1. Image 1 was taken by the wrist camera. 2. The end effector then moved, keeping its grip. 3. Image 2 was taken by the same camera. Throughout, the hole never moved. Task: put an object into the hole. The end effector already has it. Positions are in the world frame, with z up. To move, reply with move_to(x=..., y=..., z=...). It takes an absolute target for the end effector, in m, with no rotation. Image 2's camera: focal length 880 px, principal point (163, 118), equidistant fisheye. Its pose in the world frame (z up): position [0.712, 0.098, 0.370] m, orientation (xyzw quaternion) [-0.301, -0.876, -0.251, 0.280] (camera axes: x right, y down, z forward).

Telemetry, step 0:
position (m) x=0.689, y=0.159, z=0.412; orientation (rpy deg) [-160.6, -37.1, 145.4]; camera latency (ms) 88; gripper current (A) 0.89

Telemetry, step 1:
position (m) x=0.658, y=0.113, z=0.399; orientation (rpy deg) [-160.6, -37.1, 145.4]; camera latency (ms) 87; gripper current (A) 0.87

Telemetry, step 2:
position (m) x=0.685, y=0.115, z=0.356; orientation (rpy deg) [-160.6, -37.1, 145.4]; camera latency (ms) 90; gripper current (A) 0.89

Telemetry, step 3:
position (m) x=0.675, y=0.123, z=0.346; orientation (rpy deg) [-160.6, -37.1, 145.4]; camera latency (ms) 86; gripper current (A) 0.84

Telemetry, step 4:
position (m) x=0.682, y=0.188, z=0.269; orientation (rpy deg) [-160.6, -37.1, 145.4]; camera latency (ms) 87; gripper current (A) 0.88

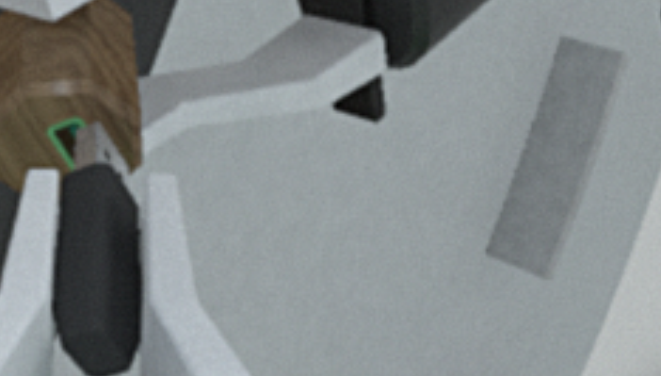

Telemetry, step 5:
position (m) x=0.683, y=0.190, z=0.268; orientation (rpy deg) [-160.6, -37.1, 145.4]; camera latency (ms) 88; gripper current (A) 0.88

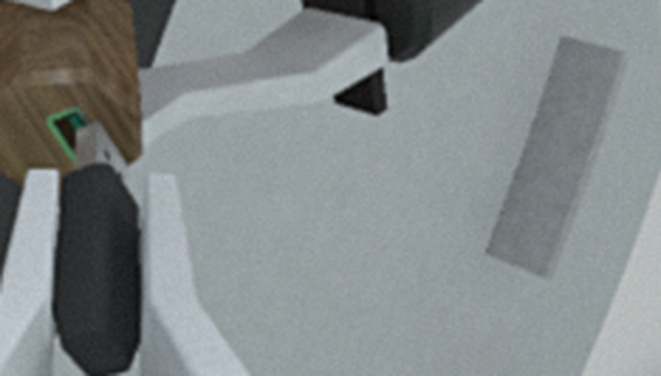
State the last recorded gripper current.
0.88 A
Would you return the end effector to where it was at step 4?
move_to(x=0.682, y=0.188, z=0.269)
